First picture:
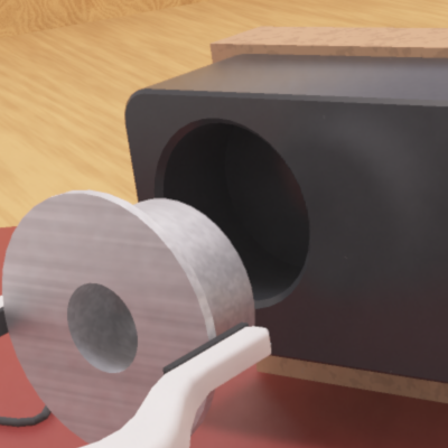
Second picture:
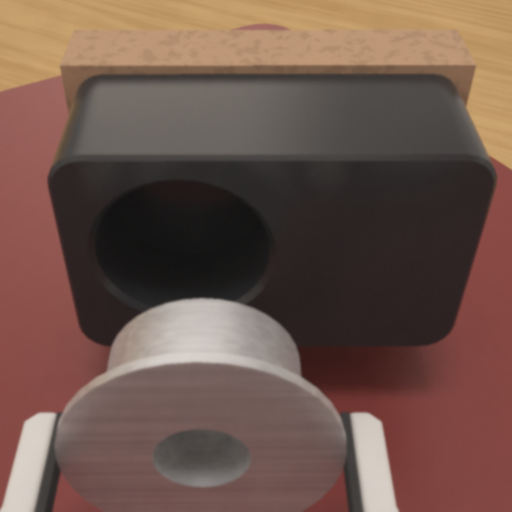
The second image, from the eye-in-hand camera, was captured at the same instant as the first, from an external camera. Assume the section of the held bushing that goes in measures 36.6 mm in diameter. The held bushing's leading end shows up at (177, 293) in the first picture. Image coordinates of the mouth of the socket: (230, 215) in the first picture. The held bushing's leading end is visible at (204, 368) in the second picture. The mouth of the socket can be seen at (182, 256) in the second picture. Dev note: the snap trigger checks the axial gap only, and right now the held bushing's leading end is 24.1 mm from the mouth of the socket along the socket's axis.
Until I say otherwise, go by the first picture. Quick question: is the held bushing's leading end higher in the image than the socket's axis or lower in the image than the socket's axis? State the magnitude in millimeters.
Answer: Lower, 9 mm
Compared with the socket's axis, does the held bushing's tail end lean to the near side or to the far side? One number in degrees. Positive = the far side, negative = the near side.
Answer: -1
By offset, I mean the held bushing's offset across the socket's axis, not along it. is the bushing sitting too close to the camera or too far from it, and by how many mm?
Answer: too close to the camera, 2 mm
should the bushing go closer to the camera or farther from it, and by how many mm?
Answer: farther from the camera, 2 mm
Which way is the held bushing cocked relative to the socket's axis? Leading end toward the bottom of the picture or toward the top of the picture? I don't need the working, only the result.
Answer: Down
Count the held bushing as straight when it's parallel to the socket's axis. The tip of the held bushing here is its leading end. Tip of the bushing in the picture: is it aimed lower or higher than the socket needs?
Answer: lower
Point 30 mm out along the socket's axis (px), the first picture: (128, 263)
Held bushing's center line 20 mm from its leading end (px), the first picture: (103, 327)
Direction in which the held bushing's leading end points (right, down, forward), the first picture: [0.56, -0.30, 0.78]
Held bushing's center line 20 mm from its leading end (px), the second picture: (201, 456)
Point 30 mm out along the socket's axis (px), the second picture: (172, 367)
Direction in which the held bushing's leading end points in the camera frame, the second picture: [-0.01, -0.64, 0.77]
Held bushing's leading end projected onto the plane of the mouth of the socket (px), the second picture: (208, 281)
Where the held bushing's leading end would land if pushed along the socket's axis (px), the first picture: (256, 252)
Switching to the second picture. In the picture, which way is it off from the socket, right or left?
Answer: right
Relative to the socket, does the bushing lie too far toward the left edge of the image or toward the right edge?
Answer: It lies too far toward the right edge.
